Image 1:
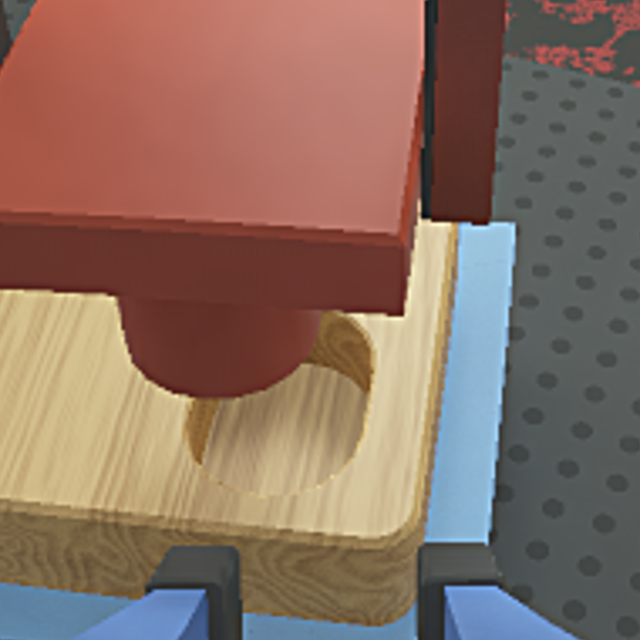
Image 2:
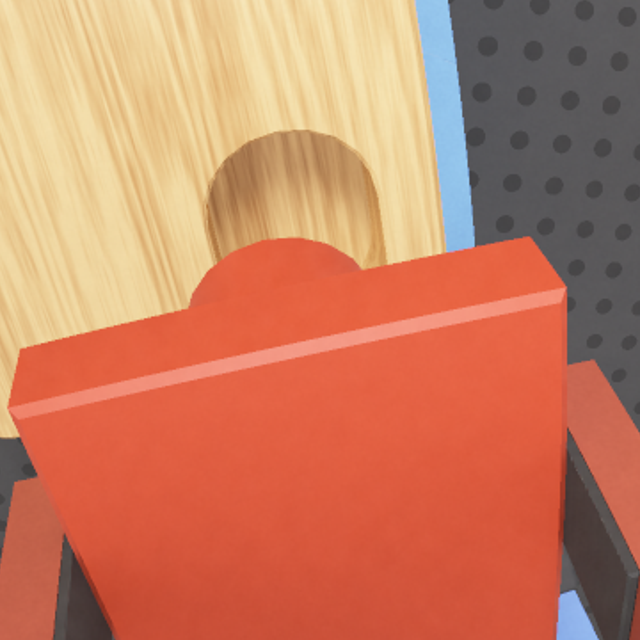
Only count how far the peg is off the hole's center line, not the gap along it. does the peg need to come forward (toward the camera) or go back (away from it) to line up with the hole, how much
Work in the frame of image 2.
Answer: forward, 4.1 mm

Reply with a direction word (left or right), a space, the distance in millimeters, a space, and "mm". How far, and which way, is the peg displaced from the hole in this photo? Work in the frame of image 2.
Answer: left 5.4 mm

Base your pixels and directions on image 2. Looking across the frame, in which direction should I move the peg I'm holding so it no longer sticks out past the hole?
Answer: To the right.

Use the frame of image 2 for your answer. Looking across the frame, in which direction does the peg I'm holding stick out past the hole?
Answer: To the left.
